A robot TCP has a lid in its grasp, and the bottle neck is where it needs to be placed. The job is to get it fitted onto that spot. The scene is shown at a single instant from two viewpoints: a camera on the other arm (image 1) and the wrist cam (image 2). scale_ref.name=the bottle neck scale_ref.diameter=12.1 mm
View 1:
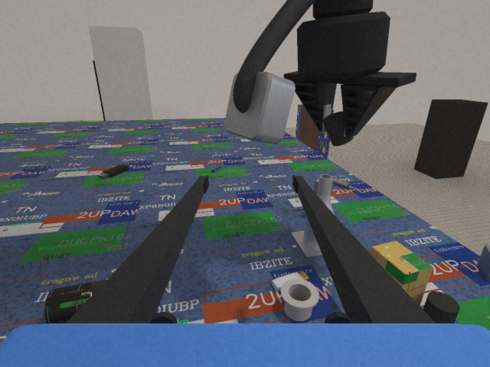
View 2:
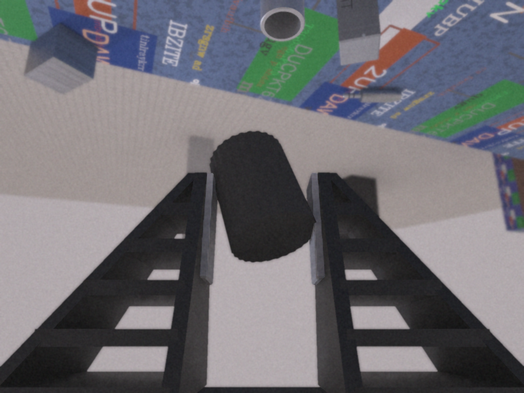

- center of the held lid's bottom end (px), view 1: (342, 140)
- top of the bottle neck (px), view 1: (325, 176)
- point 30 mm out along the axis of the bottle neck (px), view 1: (329, 146)
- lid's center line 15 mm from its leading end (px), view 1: (337, 126)
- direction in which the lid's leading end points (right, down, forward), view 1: [0.45, 0.83, 0.33]
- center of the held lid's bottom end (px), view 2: (246, 160)
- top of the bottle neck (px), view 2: (282, 26)
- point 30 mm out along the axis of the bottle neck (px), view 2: (283, 127)
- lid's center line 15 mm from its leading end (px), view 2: (262, 205)
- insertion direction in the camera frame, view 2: [0.01, -0.97, 0.25]
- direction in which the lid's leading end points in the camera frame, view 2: [-0.27, -0.77, 0.58]
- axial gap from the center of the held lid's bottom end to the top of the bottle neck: 37 mm
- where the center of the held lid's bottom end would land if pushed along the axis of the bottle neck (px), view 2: (248, 39)
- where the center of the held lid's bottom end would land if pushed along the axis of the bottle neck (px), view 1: (337, 178)
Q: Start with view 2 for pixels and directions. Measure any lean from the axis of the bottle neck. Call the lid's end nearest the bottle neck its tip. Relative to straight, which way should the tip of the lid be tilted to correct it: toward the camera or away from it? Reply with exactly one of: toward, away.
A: toward
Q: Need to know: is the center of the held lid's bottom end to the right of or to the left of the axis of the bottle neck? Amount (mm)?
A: 9 mm left
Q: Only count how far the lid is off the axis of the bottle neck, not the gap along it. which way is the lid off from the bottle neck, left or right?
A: left
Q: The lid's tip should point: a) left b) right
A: b
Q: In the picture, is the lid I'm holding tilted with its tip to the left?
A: Yes
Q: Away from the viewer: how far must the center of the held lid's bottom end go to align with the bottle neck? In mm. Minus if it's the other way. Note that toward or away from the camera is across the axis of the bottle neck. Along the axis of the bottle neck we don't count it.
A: -5
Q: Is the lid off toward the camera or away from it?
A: away
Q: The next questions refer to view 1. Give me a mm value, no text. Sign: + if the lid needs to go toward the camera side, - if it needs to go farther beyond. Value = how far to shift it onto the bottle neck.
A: -1
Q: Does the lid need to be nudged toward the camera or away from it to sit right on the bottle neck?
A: Away from it
